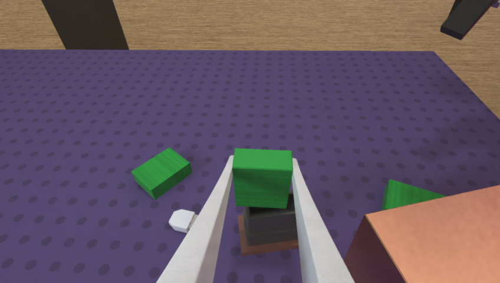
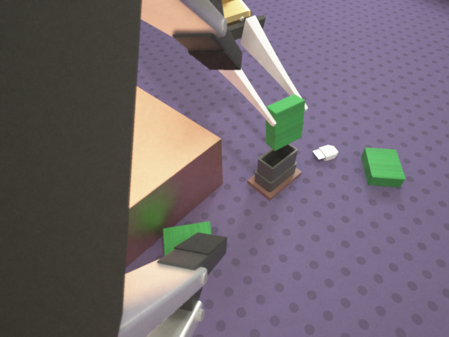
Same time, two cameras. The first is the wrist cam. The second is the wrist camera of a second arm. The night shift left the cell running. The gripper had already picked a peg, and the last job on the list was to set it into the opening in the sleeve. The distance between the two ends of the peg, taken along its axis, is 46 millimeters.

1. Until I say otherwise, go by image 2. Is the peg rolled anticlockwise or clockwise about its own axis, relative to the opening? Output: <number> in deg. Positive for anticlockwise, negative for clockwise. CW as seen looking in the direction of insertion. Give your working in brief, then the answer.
Across its lower end, its midline runs from (270, 147) to (296, 134)
Matched to the opening, that would run from (273, 148) to (294, 133)
So it's rolled about 11° clockwise
=> -11
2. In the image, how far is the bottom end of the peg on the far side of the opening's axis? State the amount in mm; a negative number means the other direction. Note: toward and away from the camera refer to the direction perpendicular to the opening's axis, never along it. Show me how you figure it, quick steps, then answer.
Image 2: lower end at (283, 140), opening at (278, 154)
Image 1: lower end at (261, 198), opening at (272, 203)
Let g be the gap along the axis, d the offset away from image 2's camera, and s the offset to the right in image 2
s ≈ 3.5 mm
In image 2 it looks 14.3 mm out along the axis: 0.7 g + 0.71 d - 0.01 s = 14.3
In image 1 it looks 3.4 mm out along the axis: 0.57 g - 0.61 d + 0.55 s = 3.4
Solving: g = 11.8 mm, d = 8.6 mm
=> 8.6
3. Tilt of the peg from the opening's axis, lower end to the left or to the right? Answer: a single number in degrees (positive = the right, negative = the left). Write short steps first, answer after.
Lower end at (283, 140)
30 mm back along its center line: (284, 117)
If it were straight, that would be at (287, 118)
The difference has a component of 2.8 px to the left
At about 1.05 px/mm, that's 2.8 / 1.05 = 2.7 mm
Its tail end leans asin(2.7 / 30) = 5° that way, so its lower end points to the right
=> 5
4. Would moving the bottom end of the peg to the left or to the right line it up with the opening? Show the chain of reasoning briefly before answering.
Lower end at (283, 140), opening at (278, 154)
Gap along the axis ≈ 11.7 mm
Pushed straight in, it lands at (282, 148)
Its miss has a component of 3.4 px to the right
Scale that way ≈ 0.96 px/mm
Offset = 3.4 / 0.96 = 3.5 mm
=> Left
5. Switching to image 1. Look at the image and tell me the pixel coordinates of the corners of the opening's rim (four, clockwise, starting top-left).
(248, 198), (293, 192), (298, 209), (250, 215)
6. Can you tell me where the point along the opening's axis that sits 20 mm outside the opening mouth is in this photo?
(273, 187)
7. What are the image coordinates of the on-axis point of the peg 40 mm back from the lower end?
(262, 164)
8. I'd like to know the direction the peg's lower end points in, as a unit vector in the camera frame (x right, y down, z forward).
[0.01, 0.66, 0.75]
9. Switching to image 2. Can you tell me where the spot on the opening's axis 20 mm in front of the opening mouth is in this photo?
(280, 140)
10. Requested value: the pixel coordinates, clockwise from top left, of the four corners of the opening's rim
(261, 158), (283, 142), (294, 149), (272, 166)
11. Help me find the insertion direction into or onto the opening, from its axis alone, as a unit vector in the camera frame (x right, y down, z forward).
[0.02, 0.66, 0.75]
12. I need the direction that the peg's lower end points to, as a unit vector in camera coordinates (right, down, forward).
[0.09, 0.71, 0.70]
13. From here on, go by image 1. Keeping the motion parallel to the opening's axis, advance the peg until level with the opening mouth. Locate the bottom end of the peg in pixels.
(261, 207)
